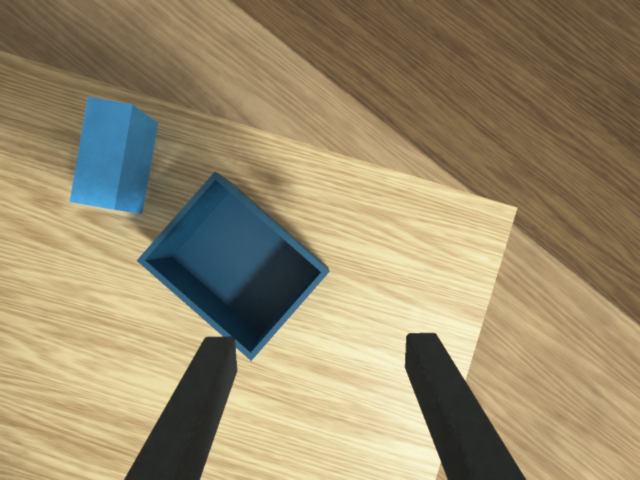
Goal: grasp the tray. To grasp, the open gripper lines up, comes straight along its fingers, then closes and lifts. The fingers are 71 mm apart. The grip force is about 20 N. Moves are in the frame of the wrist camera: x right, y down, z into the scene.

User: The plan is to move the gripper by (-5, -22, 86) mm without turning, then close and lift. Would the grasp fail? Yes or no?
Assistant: Yes

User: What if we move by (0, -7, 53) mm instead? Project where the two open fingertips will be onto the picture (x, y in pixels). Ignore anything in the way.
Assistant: (257, 313) and (383, 310)

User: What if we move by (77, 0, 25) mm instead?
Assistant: (405, 337) and (550, 335)

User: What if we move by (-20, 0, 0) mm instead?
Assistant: (188, 353) and (356, 350)

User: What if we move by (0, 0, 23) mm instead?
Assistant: (247, 339) and (393, 336)
